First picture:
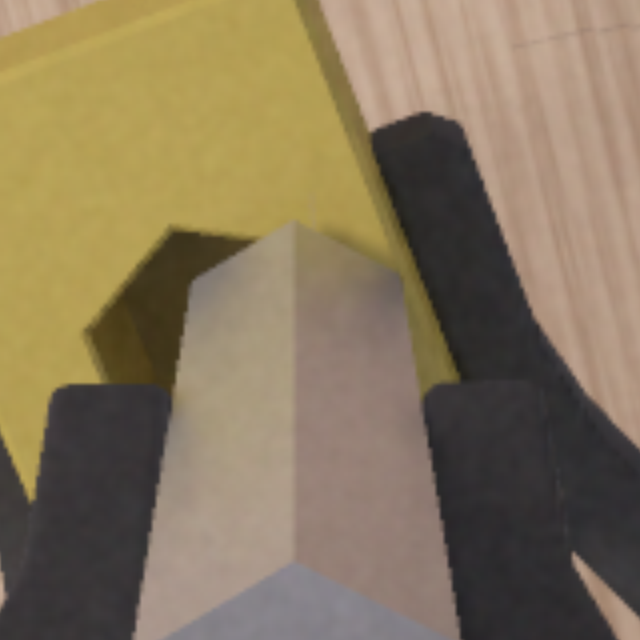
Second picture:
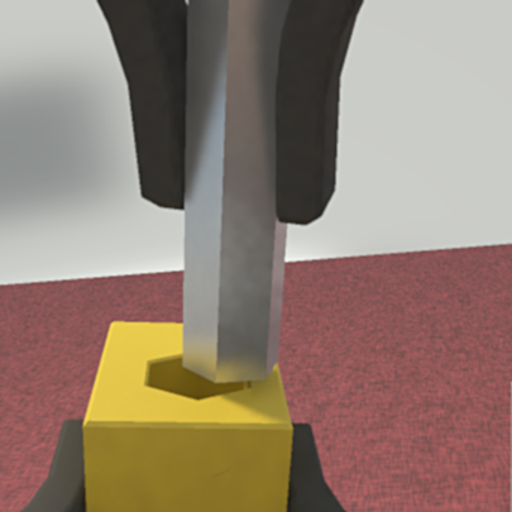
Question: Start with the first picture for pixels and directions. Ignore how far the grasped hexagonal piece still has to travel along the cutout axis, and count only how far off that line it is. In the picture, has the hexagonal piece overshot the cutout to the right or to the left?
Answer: It has overshot to the right.
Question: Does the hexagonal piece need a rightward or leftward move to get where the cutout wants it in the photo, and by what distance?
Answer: Leftward, 4.8 mm
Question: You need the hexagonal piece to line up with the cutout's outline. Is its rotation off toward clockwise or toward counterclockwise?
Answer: It's off toward clockwise.
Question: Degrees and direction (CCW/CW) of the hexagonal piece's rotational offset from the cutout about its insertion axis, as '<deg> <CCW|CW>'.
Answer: 19 CW
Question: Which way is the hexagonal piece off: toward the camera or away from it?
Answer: Toward the camera, 2.1 mm.
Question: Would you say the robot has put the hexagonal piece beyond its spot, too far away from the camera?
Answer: No
